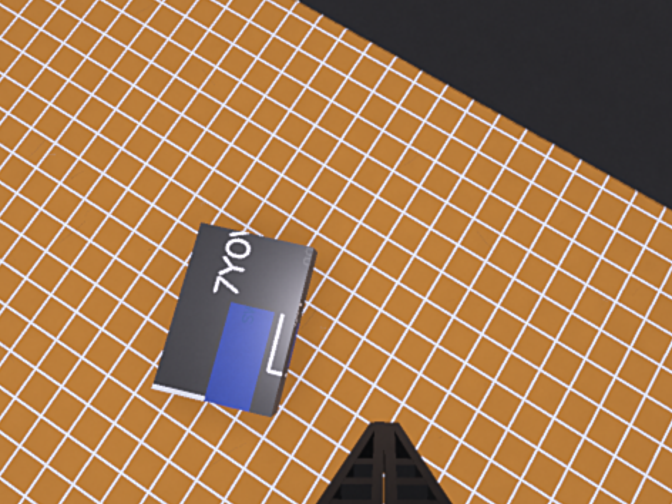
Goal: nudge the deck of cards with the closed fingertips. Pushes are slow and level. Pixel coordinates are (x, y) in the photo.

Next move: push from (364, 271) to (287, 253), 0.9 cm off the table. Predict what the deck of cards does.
It slides, and turns counterclockwise by about 15° (seen from above).
